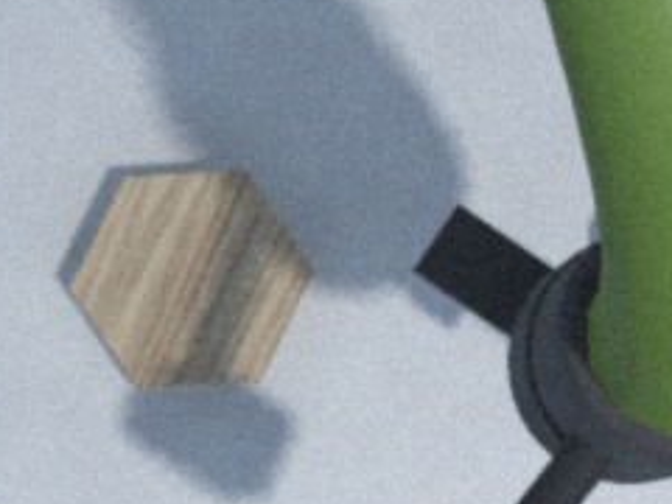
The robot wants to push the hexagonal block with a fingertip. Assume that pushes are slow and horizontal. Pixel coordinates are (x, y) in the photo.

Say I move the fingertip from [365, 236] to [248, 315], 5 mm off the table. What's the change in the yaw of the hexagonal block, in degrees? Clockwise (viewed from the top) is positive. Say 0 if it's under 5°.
21
